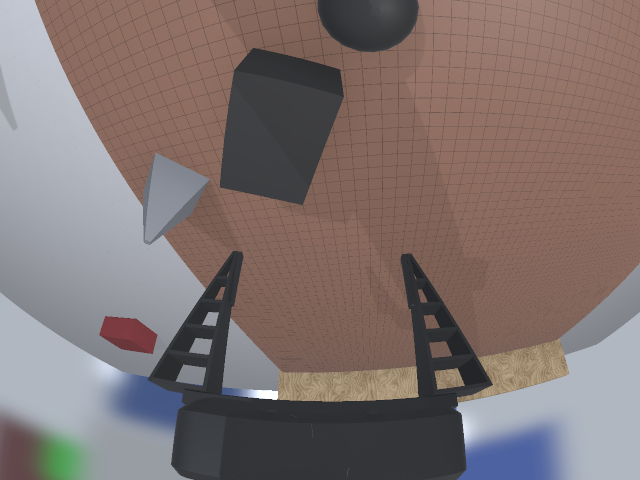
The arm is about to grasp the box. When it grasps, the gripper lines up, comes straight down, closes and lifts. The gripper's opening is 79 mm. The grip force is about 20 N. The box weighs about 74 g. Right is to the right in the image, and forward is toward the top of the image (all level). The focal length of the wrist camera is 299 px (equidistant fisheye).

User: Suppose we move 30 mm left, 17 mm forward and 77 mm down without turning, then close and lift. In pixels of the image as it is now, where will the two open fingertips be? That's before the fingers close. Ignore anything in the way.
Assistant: (218, 143) and (338, 141)

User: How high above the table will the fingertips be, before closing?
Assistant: 48 mm

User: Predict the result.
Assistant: It's held firmly, and lifts cleanly.
